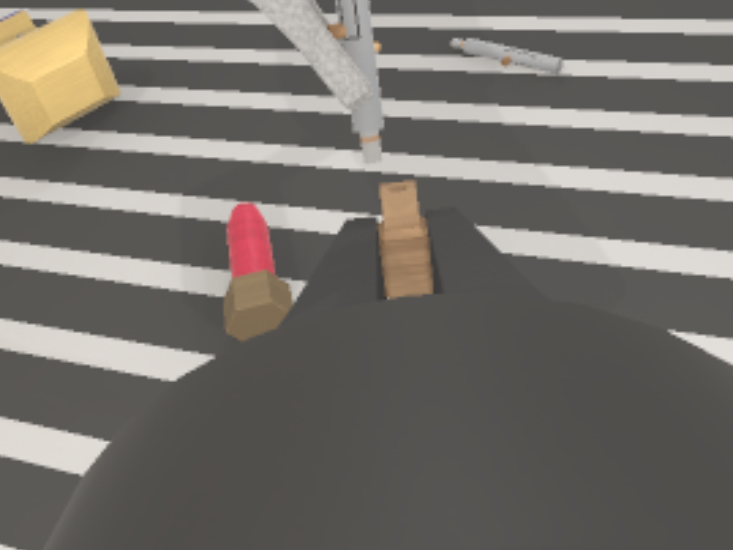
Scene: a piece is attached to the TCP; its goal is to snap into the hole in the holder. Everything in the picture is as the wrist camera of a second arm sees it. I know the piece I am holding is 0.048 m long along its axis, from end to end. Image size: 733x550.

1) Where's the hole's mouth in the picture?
(397, 188)
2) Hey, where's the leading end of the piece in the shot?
(373, 161)
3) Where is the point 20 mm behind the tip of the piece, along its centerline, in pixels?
(360, 64)
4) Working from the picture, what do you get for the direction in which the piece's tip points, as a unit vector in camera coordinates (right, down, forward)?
[0.14, 0.94, 0.30]
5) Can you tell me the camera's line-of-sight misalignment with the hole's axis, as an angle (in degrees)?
66.5
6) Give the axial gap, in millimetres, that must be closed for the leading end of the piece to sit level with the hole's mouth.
6.6 mm
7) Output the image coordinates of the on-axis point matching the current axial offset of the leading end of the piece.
(394, 158)
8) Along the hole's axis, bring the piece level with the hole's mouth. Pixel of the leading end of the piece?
(376, 190)
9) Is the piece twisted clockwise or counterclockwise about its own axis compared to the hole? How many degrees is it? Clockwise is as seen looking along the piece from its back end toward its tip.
Hard to tell from this view: probably between 29.0° clockwise and 37.0° counterclockwise. A closer look or another angle would help.
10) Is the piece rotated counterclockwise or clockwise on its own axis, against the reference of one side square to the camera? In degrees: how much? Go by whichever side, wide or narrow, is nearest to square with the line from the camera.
Unclear from this view: somewhere between 8.0° counterclockwise and 74.0° counterclockwise. I'd look again from closer, or from another side.
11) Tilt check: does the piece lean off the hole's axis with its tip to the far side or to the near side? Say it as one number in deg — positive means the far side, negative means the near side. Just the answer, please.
-6.4
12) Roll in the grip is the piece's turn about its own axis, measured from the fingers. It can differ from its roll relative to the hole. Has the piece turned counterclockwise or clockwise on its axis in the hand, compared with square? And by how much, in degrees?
Unclear from this view: probably between 11.0° counterclockwise and 77.0° counterclockwise. A closer look or another angle would help.
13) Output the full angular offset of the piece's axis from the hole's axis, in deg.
6.4
